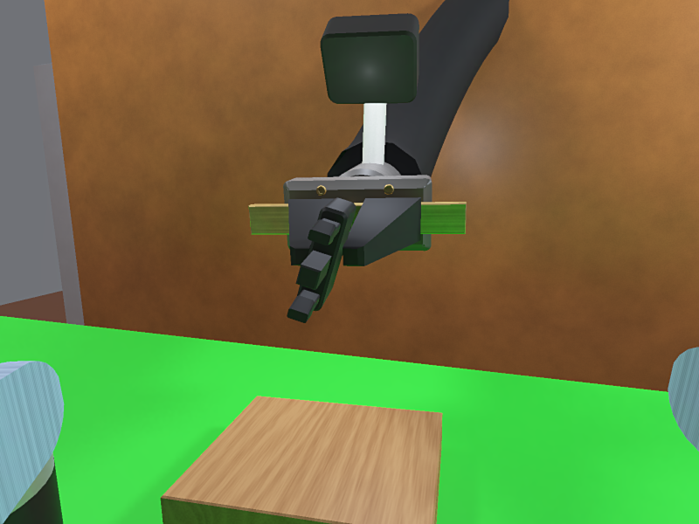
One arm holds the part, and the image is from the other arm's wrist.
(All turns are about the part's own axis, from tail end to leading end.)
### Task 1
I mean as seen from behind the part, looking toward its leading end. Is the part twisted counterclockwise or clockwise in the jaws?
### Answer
Counterclockwise

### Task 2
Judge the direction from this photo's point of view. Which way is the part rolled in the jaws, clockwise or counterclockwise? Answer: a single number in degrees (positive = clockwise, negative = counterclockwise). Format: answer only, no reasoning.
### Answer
18.3
